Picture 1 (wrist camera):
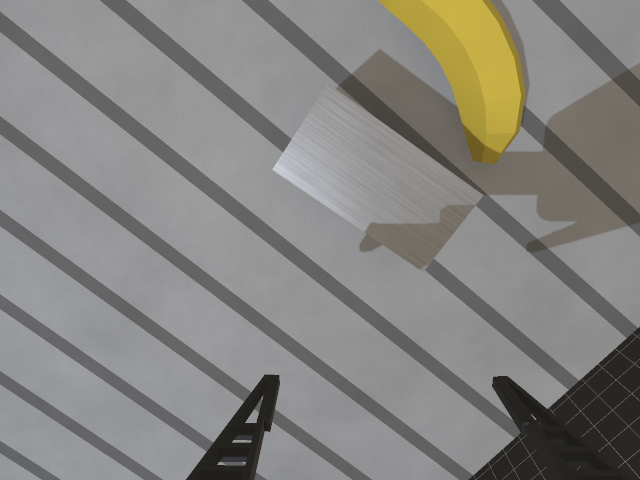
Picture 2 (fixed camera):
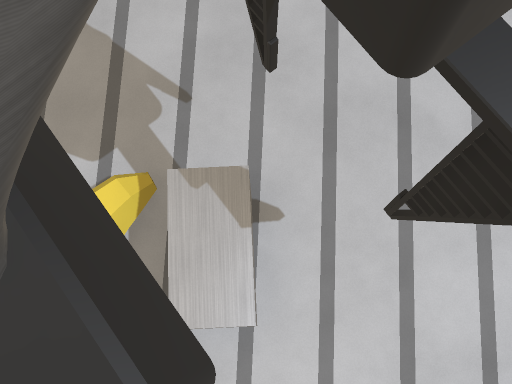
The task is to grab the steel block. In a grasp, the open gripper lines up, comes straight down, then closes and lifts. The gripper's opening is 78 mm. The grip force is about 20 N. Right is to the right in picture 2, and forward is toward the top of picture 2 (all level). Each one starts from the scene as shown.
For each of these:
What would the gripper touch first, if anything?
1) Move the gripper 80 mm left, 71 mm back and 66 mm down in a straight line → The steel block
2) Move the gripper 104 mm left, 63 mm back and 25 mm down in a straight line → Nothing
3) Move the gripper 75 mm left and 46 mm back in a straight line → Nothing
